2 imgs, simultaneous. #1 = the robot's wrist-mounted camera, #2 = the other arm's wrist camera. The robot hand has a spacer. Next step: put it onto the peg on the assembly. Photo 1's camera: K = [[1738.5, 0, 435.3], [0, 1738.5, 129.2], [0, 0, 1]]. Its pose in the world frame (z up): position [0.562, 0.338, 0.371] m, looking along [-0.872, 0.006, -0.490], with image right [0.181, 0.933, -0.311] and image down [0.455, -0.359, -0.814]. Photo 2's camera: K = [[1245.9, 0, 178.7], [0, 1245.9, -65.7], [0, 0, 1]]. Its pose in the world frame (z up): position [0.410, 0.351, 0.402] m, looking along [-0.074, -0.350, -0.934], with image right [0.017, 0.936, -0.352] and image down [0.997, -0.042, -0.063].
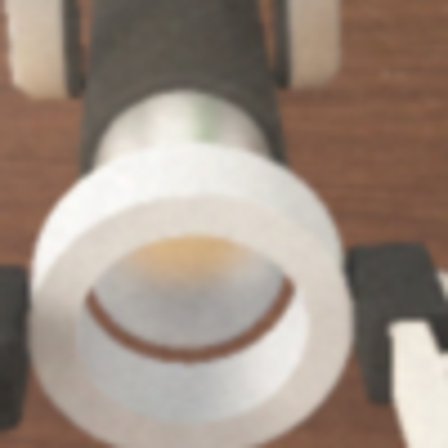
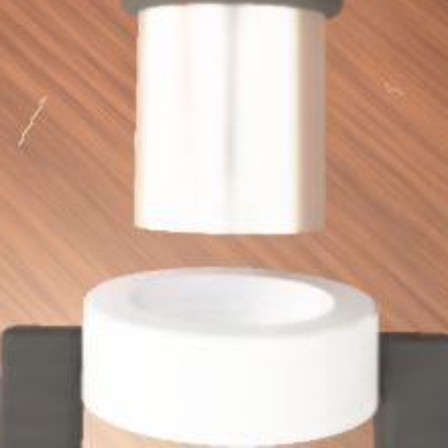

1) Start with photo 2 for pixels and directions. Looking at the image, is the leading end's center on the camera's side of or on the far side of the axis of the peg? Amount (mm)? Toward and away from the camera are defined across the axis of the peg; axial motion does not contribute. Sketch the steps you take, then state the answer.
Photo 2: leading end at (230, 297), peg at (229, 226)
Photo 1: leading end at (190, 275), peg at (188, 261)
Let g be the gap along the axis, d the offset away from photo 2's camera, and s the offset to the right in photo 2
s ≈ 0.2 mm
In photo 2 it looks 6.3 mm out along the axis: 1.0 g - 0.07 d = 6.3
In photo 1 it looks 1.2 mm out along the axis: 0.45 g + 0.89 d - 0.03 s = 1.2
Solving: g = 6.2 mm, d = -1.8 mm
So: camera's side, 1.8 mm
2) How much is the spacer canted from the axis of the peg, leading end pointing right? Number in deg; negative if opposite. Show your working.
Leading end at (230, 297)
10 mm back along its center line: (228, 411)
If it were straight, that would be at (229, 414)
The difference has a component of 0.6 px left
At about 11.25 px/mm, that's 0.6 / 11.25 = 0.1 mm
Its tail end leans asin(0.1 / 10) = 1° that way, so its leading end points right
So: +1
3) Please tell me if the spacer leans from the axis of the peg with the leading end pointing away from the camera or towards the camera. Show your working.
Leading end at (230, 297)
10 mm back along its center line: (228, 411)
If it were straight, that would be at (229, 414)
The difference has a component of 2.7 px away from the camera
At about 2.44 px/mm, that's 2.7 / 2.44 = 1.1 mm
Its tail end leans asin(1.1 / 10) = 6° that way, so its leading end points towards the camera
So: towards
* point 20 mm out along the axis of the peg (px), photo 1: (193, 374)
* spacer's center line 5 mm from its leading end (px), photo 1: (191, 308)
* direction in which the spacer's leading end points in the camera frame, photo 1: [-0.15, -0.48, 0.87]
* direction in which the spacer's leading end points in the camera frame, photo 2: [0.02, -1.00, 0.05]
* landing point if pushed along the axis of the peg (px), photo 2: (230, 227)
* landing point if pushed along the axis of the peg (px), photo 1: (188, 244)
